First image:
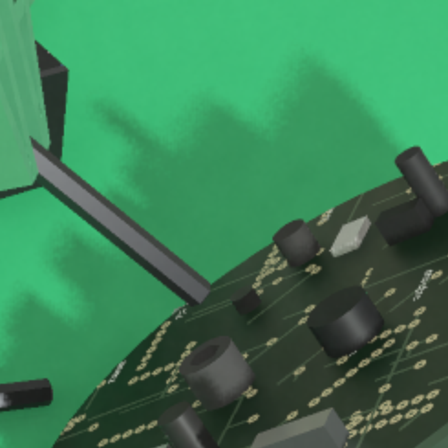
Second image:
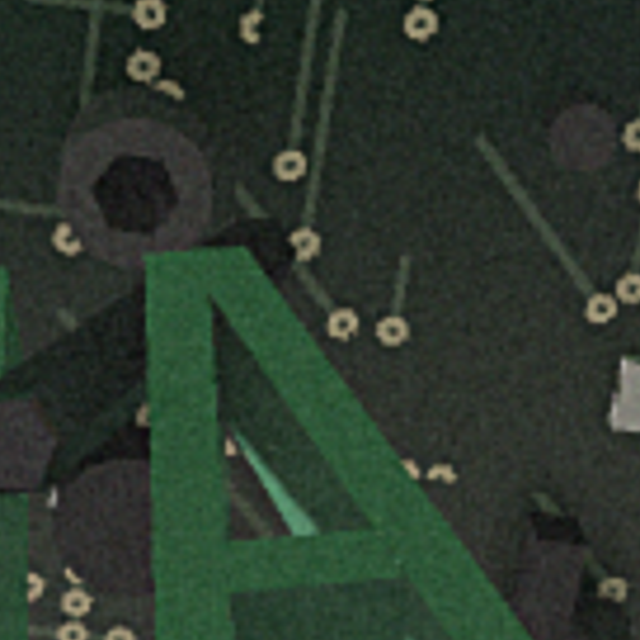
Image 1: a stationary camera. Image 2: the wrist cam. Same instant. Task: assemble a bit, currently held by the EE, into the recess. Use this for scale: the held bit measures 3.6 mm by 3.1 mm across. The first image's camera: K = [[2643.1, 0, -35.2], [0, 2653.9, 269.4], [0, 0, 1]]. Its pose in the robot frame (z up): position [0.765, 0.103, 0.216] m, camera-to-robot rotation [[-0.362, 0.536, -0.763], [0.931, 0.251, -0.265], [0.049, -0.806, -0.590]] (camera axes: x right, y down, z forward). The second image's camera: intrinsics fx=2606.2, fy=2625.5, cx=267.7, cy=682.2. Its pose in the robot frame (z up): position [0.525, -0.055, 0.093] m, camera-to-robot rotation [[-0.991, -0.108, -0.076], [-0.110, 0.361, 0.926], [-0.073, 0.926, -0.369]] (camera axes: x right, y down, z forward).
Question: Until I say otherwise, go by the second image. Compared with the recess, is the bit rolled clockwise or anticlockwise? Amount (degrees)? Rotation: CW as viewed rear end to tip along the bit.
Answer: anticlockwise, 13 degrees

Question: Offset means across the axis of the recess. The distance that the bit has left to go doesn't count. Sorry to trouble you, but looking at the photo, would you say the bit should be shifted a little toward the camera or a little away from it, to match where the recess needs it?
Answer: toward

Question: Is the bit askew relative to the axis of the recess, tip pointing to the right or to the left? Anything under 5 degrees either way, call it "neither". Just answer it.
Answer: right

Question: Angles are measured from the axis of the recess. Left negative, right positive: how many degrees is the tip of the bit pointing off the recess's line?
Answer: 12°

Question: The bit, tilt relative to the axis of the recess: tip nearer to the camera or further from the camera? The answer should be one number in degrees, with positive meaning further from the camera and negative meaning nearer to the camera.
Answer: 11

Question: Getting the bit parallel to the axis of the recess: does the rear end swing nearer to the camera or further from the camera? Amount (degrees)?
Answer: further, 11 degrees
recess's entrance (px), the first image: (204, 355)
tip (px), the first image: (201, 295)
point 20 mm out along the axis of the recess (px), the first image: (111, 219)
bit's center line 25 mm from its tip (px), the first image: (47, 170)
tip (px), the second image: (260, 253)
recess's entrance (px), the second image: (135, 194)
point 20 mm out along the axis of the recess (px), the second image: (127, 353)
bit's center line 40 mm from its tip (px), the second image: (14, 439)
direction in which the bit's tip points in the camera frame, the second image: [0.19, -0.30, 0.94]
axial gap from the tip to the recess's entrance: 4.7 mm
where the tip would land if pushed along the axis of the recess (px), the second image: (258, 219)
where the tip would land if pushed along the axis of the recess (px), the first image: (222, 326)
